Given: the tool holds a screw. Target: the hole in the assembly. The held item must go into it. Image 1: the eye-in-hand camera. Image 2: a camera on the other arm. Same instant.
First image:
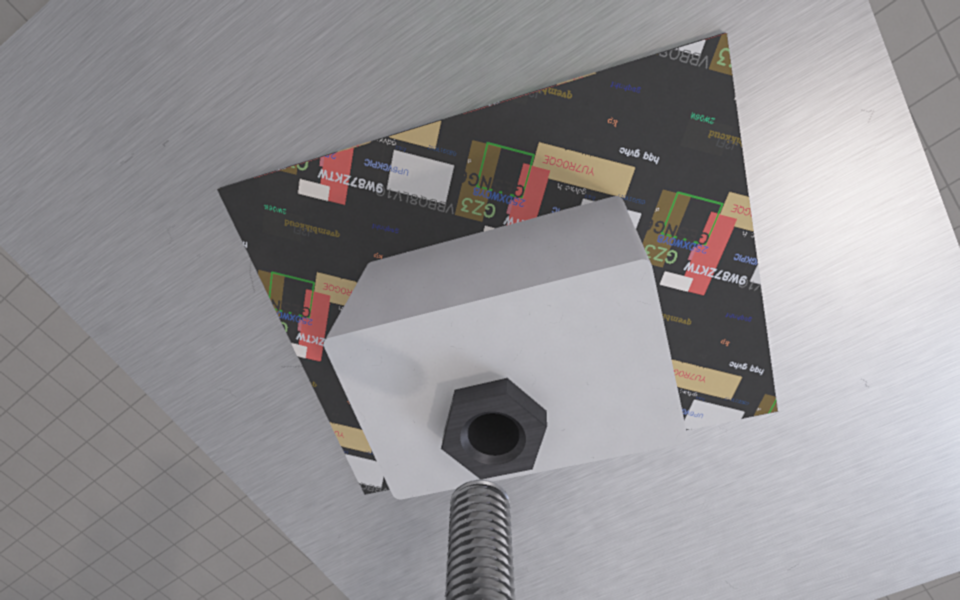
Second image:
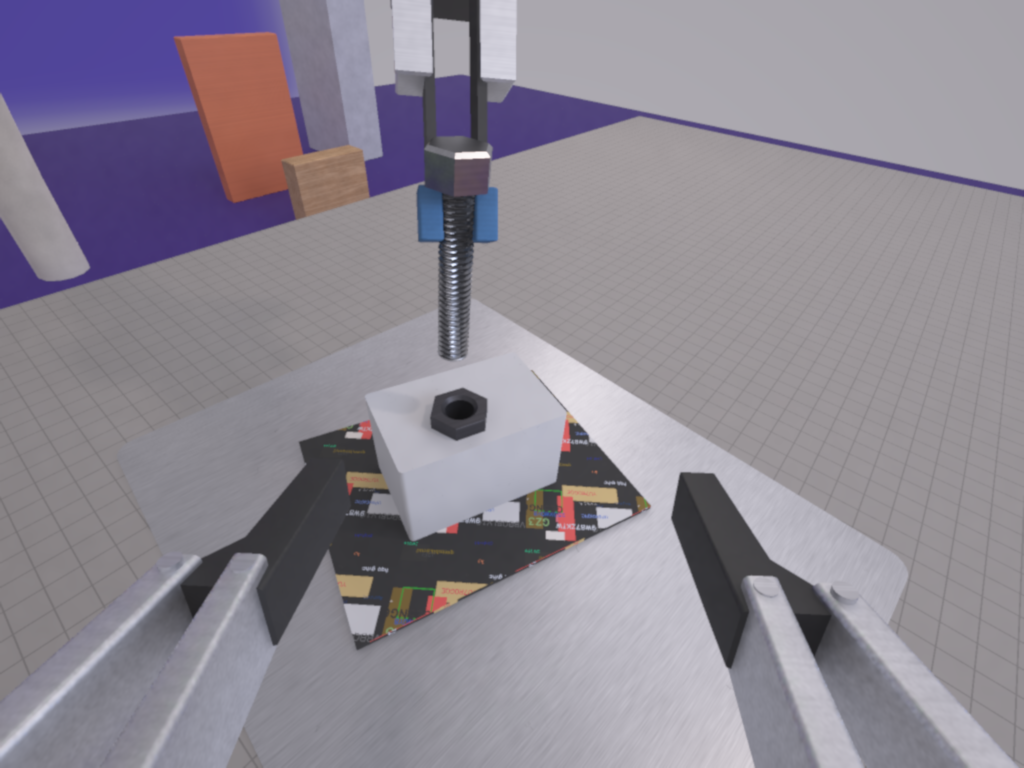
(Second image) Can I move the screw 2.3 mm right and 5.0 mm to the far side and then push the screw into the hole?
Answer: No. That move goes the wrong way. Tilt the screw's back end 3.6 degrees left, pivoting on its tip. Shift the screw 2.3 mm right and 5.0 mm to the near side. Then slide it straight in.
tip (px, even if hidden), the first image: (480, 501)
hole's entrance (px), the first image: (493, 438)
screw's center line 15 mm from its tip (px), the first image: (480, 544)
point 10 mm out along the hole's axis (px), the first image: (491, 459)
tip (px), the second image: (452, 353)
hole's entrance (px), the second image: (459, 407)
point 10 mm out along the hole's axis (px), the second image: (459, 393)
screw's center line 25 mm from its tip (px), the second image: (454, 311)
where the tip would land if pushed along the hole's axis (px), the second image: (455, 401)
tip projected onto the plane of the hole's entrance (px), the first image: (487, 424)

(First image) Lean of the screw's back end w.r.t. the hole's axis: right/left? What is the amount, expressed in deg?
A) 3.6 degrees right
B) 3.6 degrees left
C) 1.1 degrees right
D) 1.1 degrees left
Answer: A
